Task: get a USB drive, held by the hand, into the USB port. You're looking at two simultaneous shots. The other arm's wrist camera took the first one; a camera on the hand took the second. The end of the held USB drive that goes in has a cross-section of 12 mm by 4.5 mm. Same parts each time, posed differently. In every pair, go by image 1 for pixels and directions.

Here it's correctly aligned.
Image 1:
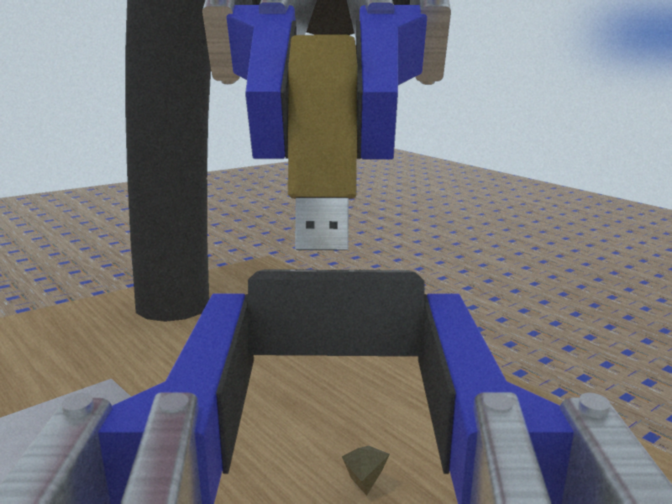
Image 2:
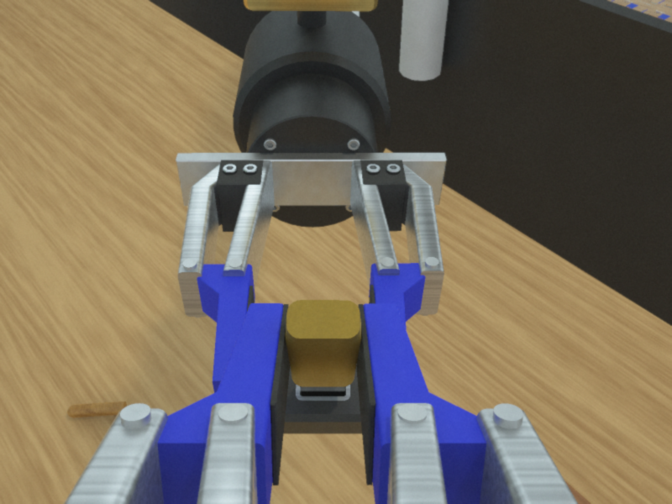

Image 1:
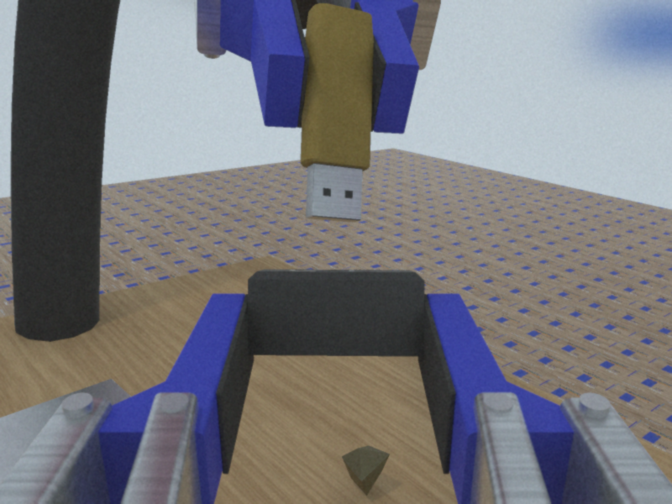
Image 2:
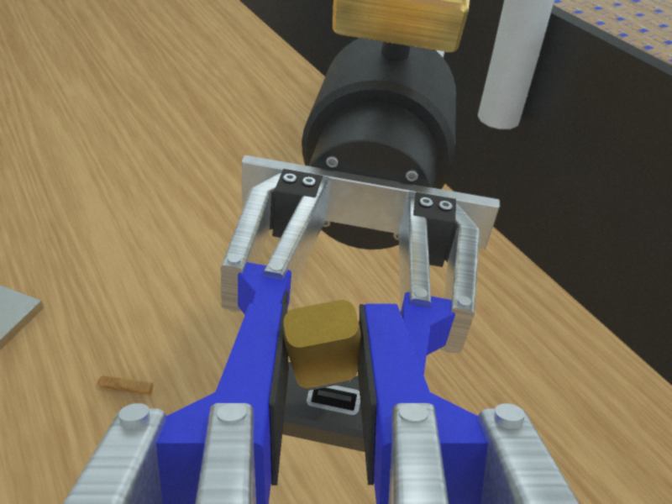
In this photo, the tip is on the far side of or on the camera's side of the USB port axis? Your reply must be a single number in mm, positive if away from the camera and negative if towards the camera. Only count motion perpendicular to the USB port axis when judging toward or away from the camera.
-1.5
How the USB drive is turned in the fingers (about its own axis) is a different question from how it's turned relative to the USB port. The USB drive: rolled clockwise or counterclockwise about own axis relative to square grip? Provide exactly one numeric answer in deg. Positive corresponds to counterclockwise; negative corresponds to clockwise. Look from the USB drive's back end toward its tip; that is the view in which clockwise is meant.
11
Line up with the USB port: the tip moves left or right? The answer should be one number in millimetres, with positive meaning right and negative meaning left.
-2.5
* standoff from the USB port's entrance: 11.7 mm

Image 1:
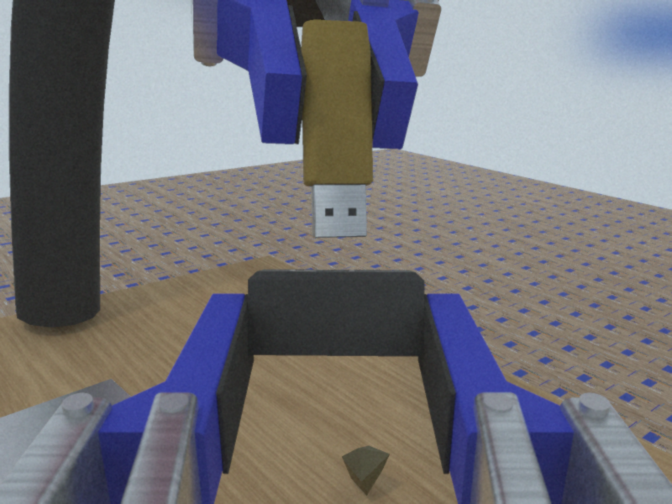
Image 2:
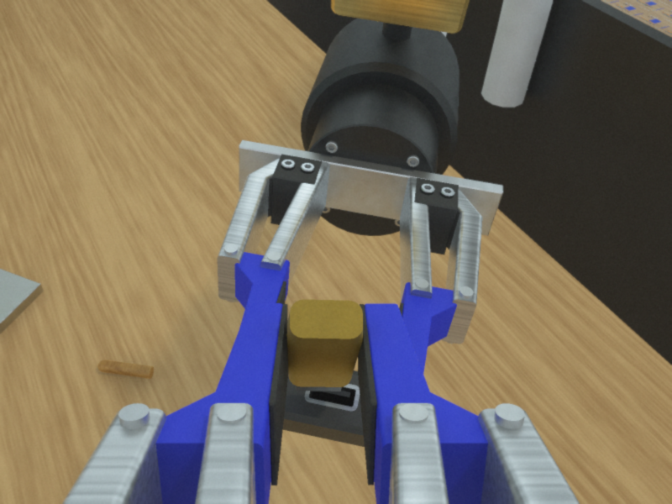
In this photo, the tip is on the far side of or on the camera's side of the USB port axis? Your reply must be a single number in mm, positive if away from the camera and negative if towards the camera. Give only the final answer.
-0.3
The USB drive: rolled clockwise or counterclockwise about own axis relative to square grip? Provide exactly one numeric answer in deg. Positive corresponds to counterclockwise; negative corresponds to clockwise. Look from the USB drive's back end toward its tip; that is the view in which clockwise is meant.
0
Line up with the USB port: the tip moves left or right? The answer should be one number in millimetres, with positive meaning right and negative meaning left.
-4.0
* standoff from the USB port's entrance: 7.6 mm

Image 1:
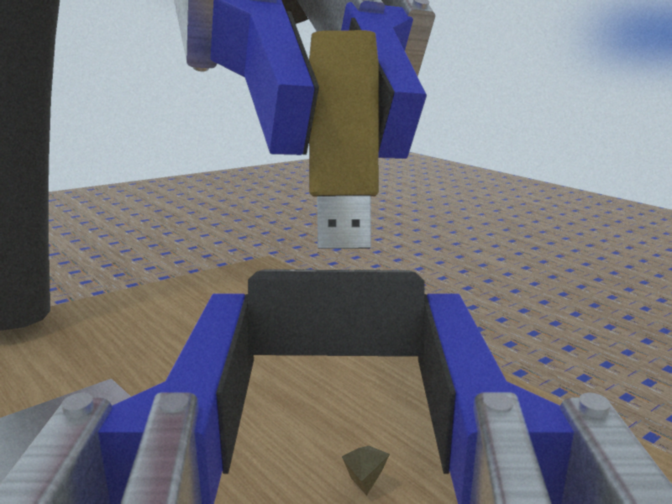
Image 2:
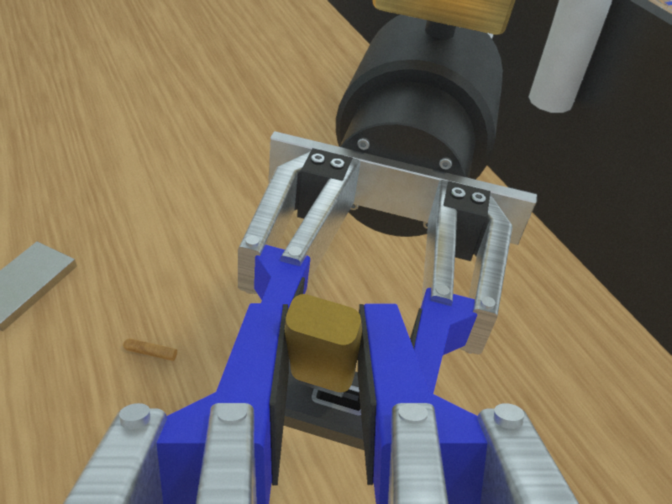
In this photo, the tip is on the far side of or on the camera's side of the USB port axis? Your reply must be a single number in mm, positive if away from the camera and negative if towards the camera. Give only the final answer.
-1.0
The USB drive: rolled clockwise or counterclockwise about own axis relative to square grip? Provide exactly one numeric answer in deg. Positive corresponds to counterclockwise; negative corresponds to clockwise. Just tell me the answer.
-17
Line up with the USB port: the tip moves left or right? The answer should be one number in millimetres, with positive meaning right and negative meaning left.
-5.1
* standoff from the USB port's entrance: 5.1 mm
